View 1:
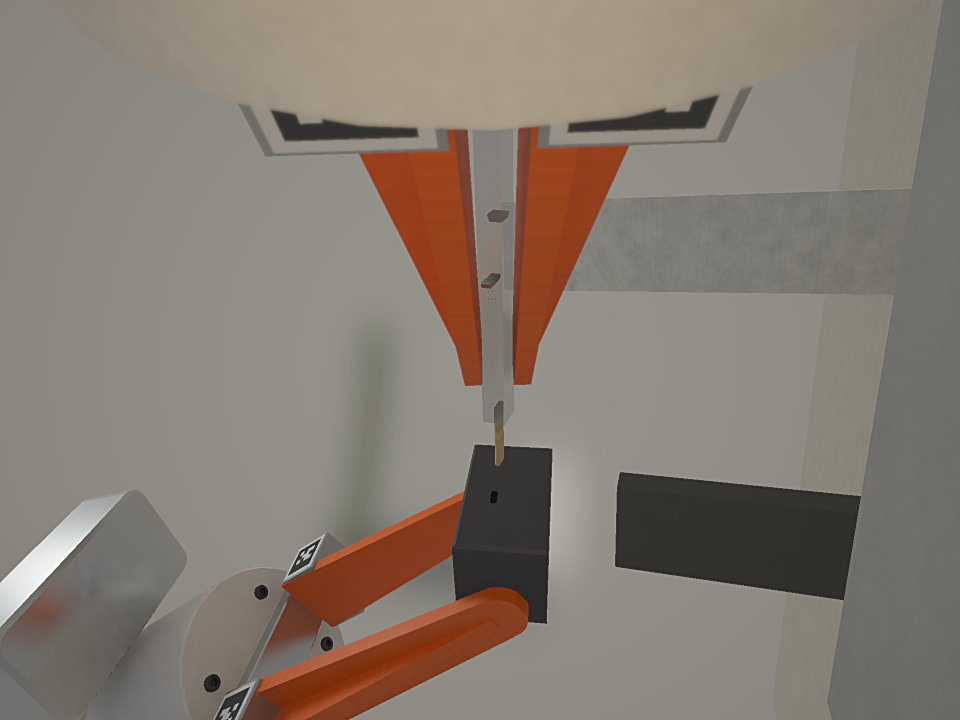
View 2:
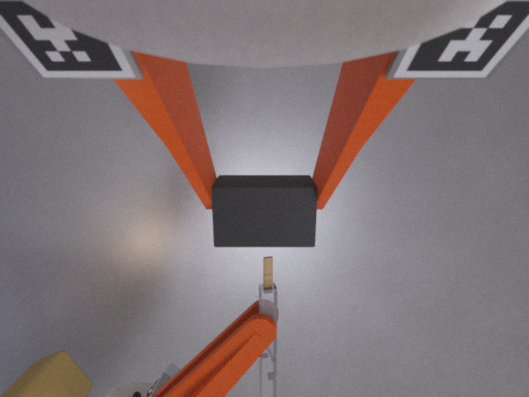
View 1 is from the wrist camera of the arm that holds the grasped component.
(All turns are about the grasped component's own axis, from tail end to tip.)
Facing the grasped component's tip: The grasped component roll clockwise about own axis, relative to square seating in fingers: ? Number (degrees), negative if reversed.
-21
